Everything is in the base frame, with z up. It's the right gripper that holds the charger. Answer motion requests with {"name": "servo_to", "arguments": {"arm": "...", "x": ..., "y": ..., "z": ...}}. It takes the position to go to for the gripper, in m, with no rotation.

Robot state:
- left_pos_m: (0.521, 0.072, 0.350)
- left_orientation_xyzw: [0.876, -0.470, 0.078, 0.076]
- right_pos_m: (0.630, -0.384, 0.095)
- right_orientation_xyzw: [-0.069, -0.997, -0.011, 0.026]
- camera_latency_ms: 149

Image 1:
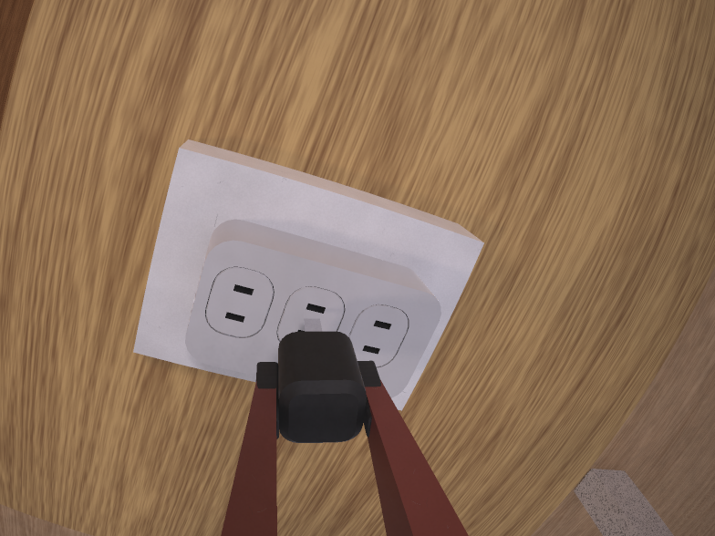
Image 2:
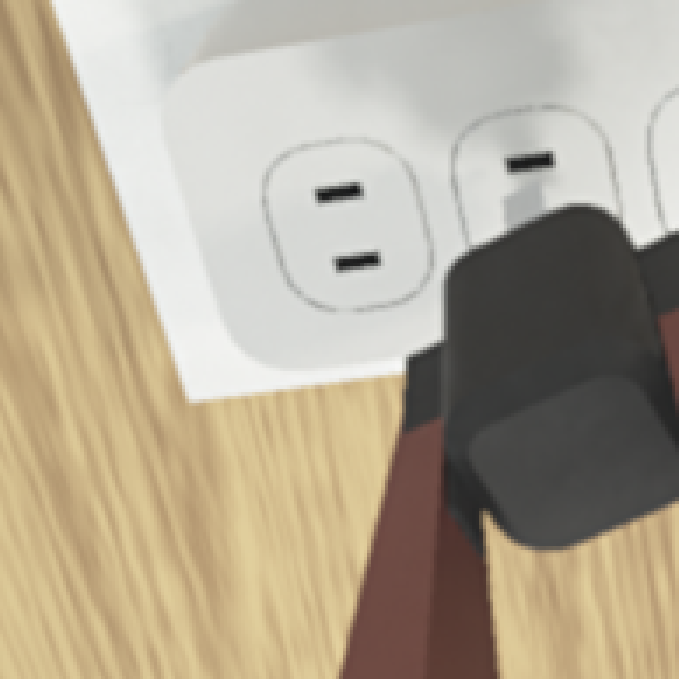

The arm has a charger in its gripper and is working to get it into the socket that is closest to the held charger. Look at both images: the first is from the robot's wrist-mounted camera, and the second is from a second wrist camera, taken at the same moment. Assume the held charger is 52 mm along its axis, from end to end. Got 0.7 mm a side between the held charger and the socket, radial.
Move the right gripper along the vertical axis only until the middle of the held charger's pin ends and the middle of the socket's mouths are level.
{"name": "servo_to", "arguments": {"arm": "right", "x": 0.630, "y": -0.384, "z": 0.086}}
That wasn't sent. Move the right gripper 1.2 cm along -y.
{"name": "servo_to", "arguments": {"arm": "right", "x": 0.630, "y": -0.396, "z": 0.095}}
